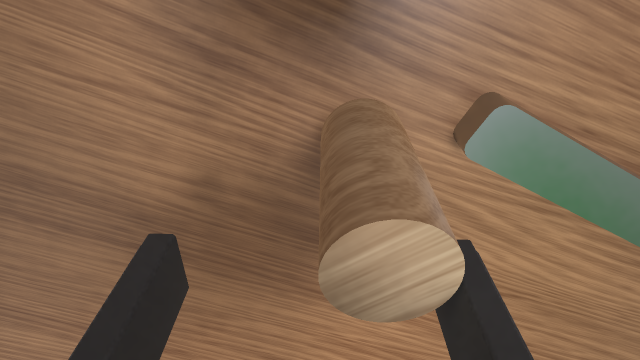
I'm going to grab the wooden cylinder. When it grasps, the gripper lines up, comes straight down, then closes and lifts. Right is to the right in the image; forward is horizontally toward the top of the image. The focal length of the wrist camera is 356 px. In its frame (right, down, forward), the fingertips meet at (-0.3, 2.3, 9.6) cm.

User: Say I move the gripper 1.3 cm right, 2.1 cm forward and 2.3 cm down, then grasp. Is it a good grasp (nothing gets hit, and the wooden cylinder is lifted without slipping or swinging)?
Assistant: Yes.

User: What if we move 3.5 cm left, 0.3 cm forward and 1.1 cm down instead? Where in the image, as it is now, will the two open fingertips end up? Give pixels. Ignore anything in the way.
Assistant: (73, 224) and (305, 228)

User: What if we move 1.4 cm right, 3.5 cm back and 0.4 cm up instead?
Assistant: (246, 354) and (464, 358)

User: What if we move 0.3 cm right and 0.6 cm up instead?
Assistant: (187, 280) and (454, 285)
